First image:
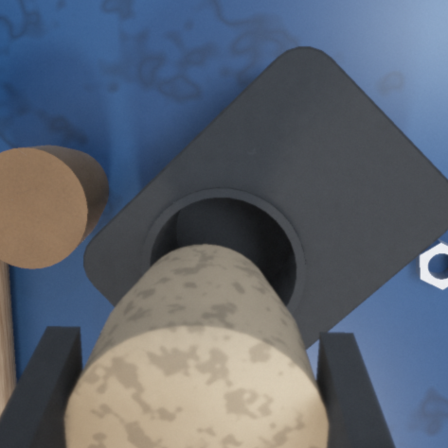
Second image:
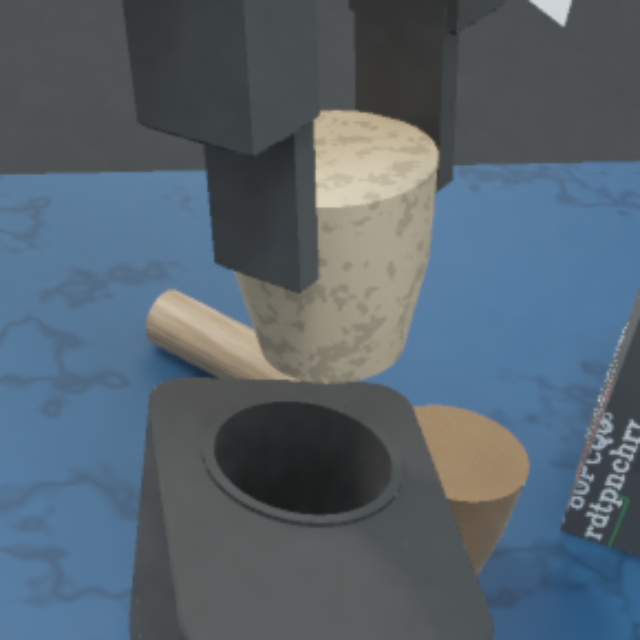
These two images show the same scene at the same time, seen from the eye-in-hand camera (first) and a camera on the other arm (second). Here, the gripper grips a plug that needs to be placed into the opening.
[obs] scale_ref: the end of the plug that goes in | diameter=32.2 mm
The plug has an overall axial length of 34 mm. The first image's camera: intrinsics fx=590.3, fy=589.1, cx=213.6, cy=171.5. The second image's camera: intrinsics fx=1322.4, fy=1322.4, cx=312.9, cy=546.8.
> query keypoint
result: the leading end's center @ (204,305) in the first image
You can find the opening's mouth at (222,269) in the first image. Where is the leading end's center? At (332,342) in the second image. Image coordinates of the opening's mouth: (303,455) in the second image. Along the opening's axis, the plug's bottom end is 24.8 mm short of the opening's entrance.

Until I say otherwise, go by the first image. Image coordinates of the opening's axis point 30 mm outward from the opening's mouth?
(204,322)
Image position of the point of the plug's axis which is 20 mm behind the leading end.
(200,374)
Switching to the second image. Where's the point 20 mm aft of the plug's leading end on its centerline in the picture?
(329,236)
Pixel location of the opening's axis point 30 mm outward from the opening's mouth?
(330,316)
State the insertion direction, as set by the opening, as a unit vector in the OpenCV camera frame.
[-0.15, 0.74, 0.66]
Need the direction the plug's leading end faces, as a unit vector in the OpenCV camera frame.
[0.03, 0.75, 0.66]
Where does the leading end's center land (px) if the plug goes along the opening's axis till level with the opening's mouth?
(310,456)
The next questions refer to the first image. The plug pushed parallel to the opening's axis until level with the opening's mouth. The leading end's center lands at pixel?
(219,265)
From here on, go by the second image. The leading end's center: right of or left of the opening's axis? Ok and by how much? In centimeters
Right, 0.12 cm
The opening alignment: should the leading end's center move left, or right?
Left
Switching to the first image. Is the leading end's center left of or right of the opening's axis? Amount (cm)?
Left, 0.10 cm
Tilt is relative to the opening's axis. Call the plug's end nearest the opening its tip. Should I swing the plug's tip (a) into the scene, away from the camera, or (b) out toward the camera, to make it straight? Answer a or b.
a
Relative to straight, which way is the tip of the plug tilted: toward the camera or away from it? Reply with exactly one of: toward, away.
toward
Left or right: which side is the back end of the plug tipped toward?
Right
